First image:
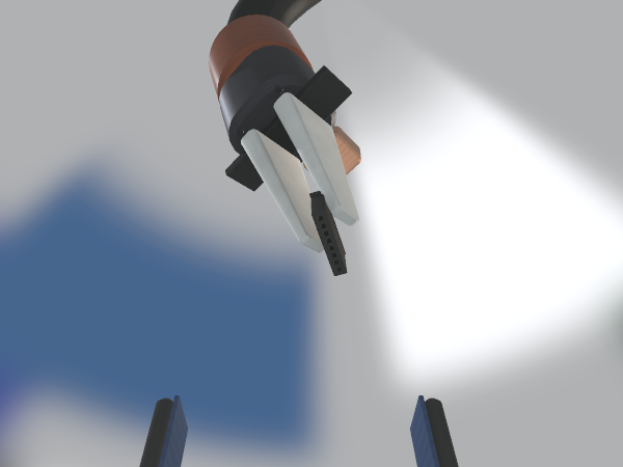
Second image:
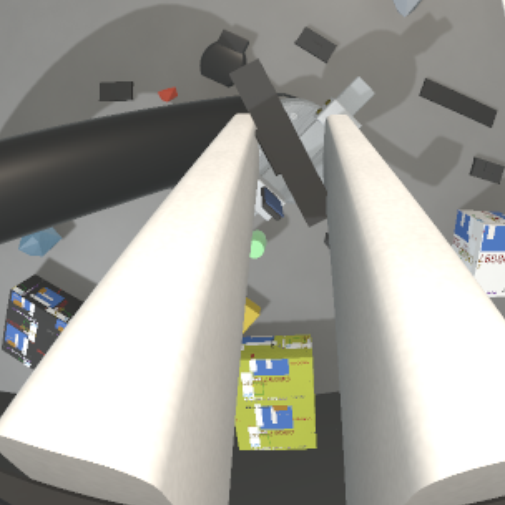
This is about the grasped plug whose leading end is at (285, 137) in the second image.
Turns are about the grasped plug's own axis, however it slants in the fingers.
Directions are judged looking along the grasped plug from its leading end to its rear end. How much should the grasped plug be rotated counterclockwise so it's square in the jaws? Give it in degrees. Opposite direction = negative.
28
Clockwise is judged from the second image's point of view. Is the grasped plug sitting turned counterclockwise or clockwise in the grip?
Counterclockwise
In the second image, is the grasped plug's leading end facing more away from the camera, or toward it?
Away
